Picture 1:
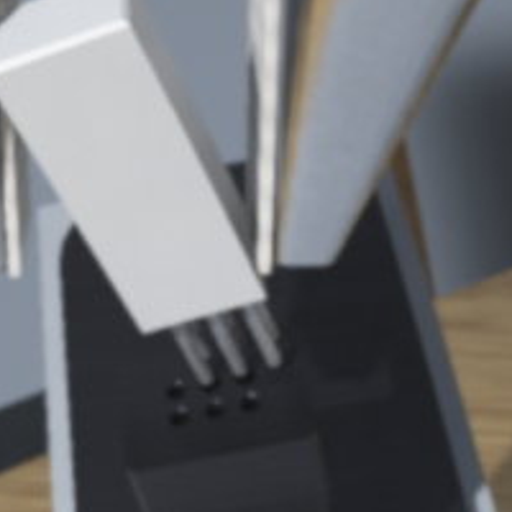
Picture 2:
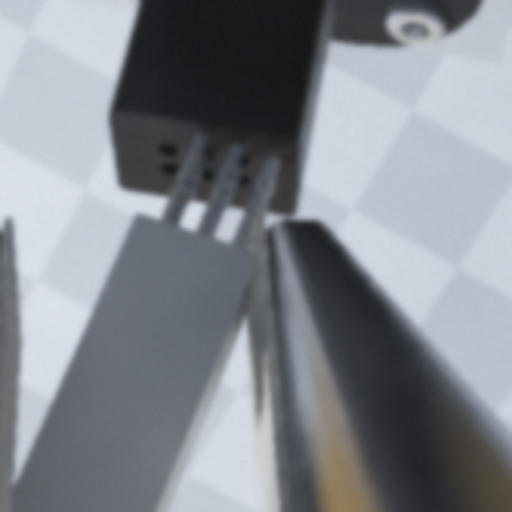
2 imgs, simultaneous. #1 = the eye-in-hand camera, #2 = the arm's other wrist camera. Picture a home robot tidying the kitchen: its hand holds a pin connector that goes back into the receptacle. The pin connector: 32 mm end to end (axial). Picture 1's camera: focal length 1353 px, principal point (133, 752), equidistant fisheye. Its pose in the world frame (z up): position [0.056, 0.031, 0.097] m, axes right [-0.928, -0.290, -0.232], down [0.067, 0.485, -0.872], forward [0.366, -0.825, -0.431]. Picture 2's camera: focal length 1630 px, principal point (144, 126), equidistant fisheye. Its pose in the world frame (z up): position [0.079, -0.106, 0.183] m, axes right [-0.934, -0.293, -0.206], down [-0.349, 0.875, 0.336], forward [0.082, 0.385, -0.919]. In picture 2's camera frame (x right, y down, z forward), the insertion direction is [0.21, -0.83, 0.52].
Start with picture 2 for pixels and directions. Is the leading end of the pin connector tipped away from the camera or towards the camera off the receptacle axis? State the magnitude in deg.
1 degree towards
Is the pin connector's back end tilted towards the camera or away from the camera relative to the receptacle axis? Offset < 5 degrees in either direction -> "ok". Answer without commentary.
ok
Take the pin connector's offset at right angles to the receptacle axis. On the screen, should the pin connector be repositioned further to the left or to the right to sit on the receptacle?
It should be repositioned further to the left.
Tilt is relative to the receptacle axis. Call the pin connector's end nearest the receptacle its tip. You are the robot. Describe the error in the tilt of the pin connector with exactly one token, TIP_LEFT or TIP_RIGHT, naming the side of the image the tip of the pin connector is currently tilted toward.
TIP_RIGHT
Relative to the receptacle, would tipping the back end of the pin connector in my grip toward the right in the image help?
Yes
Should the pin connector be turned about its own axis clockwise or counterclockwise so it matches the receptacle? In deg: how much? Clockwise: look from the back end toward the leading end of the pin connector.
3 degrees counterclockwise
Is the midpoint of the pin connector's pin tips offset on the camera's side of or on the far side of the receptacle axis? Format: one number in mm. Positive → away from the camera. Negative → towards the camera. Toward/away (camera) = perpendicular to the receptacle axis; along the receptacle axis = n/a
-3.0
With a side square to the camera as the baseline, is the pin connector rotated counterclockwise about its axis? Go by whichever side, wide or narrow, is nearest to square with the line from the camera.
Yes
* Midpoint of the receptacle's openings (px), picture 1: (212, 396)
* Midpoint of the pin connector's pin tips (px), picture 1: (239, 356)
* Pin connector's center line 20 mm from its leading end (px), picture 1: (134, 159)
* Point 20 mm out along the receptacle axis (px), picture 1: (149, 188)
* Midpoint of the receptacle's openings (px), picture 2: (204, 165)
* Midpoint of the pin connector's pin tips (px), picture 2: (236, 158)
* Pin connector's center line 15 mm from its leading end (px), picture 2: (158, 344)
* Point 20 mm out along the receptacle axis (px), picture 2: (144, 423)
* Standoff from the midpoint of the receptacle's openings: 0.6 mm
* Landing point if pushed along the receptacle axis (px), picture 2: (238, 150)
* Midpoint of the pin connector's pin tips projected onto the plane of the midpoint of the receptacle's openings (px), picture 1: (241, 362)
